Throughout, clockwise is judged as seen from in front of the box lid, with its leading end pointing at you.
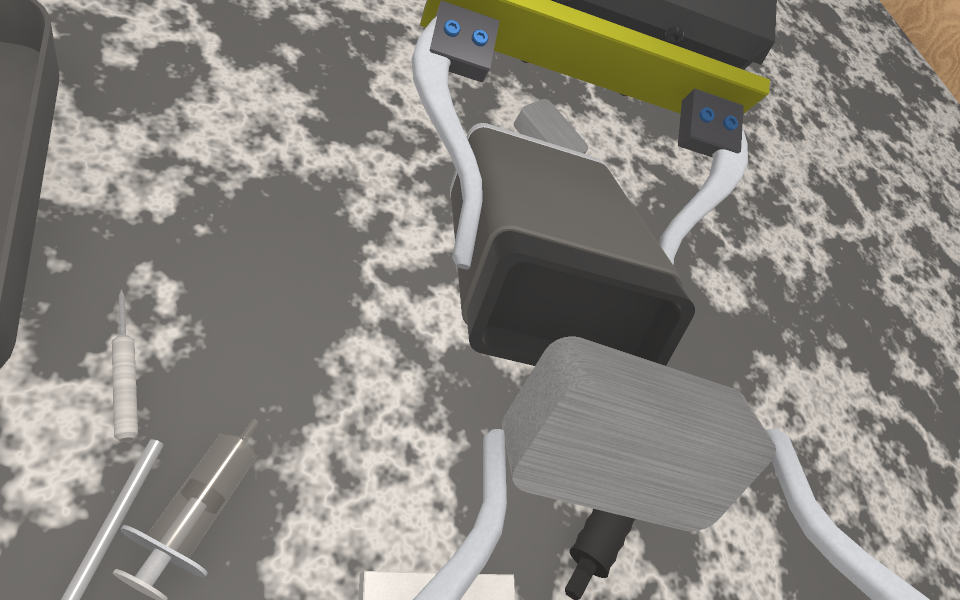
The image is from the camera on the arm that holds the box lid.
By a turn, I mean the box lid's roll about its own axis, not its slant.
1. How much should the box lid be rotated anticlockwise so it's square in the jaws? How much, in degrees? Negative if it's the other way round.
-26
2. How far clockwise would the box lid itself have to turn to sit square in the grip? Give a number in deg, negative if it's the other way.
26
